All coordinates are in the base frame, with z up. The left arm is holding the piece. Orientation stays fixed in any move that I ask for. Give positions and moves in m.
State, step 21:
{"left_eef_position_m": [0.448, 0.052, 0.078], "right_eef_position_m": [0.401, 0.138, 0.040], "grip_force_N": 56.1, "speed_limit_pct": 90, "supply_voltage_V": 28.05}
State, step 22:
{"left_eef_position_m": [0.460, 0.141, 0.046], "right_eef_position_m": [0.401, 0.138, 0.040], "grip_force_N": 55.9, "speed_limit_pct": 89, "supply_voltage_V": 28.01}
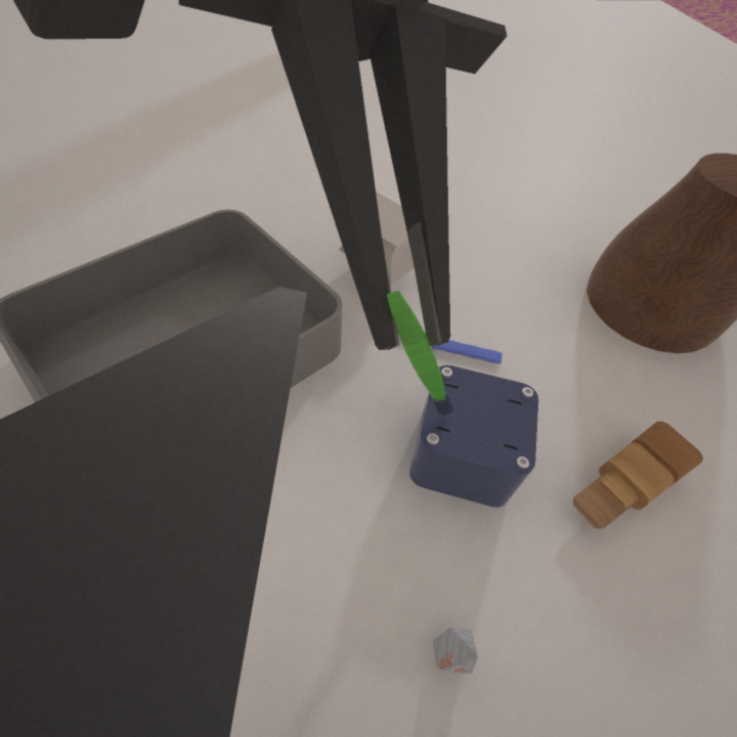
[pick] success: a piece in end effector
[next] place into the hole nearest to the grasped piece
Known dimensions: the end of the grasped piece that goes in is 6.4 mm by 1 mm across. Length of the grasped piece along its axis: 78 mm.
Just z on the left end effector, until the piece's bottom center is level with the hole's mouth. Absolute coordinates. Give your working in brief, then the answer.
Now at [0.460, 0.141, 0.046]
Move by [0.000, 0.000, -0.002]
x: 0.460 + 0.000 = 0.460
y: 0.141 + 0.000 = 0.141
z: 0.046 - 0.002 = 0.044
So: [0.460, 0.141, 0.044]

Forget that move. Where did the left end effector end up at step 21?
[0.448, 0.052, 0.078]

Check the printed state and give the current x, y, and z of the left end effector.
[0.460, 0.141, 0.046]

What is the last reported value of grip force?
55.9 N

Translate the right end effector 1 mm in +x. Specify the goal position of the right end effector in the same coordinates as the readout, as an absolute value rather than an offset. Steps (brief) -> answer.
Now at [0.401, 0.138, 0.040]
Move by [0.001, 0.000, 0.000]
x: 0.401 + 0.001 = 0.402
y: 0.138 + 0.000 = 0.138
z: 0.040 + 0.000 = 0.040
So: [0.402, 0.138, 0.040]
